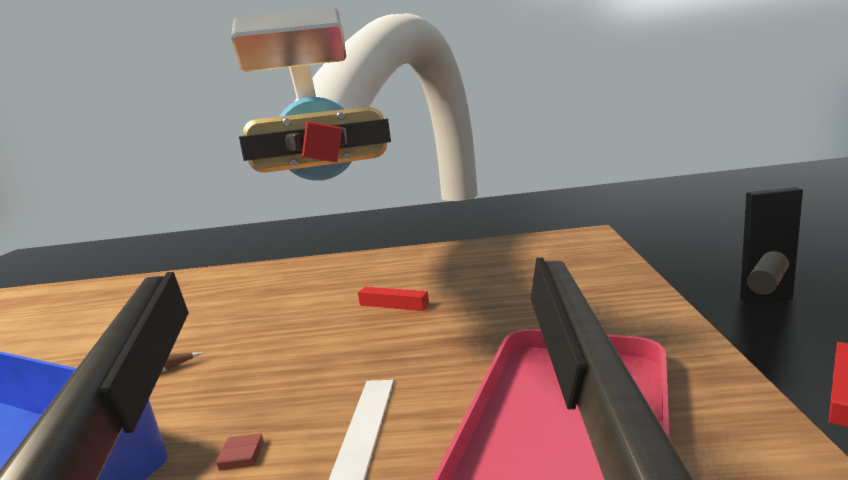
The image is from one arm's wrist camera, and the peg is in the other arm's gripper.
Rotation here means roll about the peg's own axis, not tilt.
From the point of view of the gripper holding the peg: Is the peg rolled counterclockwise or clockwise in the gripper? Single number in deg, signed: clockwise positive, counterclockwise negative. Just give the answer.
-17
